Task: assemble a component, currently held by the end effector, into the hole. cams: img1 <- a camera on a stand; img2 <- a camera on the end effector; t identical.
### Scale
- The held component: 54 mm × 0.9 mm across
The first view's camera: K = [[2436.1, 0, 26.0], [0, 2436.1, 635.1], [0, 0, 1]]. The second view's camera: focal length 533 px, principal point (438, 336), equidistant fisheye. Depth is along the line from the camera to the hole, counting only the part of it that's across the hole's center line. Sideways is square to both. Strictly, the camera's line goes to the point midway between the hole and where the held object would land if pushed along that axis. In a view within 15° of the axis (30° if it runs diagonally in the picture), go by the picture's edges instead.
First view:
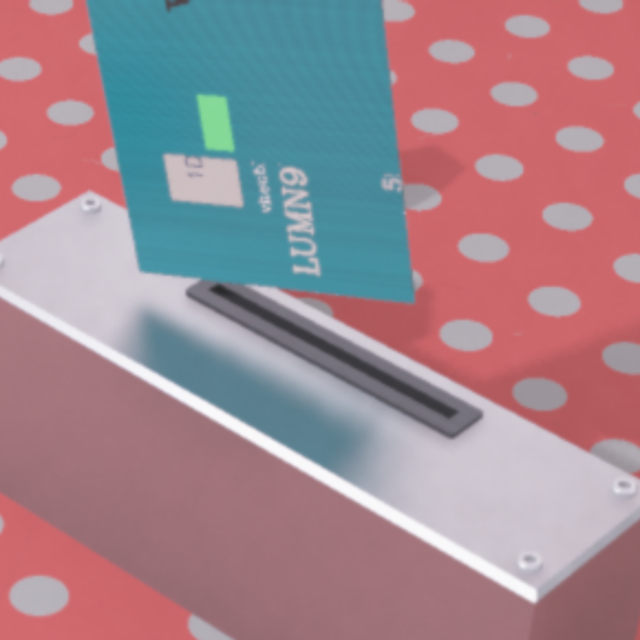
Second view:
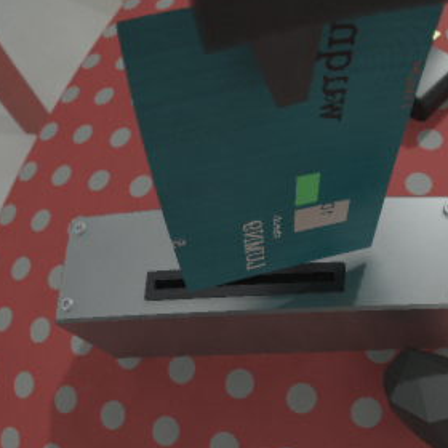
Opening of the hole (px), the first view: (329, 348)
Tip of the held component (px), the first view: (273, 287)
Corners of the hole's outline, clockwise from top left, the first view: (207, 289), (218, 282), (460, 411), (449, 419)
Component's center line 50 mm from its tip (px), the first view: (235, 40)
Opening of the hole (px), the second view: (240, 280)
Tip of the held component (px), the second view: (281, 267)
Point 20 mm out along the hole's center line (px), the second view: (223, 252)
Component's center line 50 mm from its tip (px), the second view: (282, 145)
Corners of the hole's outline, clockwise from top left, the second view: (154, 280), (334, 271), (334, 281), (153, 289)
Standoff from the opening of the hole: 7 mm
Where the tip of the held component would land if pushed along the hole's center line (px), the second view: (285, 277)
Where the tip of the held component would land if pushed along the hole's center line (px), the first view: (271, 319)
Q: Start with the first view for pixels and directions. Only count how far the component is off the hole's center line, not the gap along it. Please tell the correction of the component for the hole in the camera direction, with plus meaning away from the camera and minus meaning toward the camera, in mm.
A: -8 mm
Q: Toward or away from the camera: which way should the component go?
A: Toward the camera
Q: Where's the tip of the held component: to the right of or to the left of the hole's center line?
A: Left
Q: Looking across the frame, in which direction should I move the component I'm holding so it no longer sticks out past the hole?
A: To the right.
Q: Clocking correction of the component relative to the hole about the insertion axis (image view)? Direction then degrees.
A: CW 18 deg
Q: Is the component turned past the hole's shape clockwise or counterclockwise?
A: counterclockwise
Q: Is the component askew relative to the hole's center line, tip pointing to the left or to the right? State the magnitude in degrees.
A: Right, 11°
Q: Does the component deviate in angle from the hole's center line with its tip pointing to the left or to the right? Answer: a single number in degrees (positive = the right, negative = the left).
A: 11
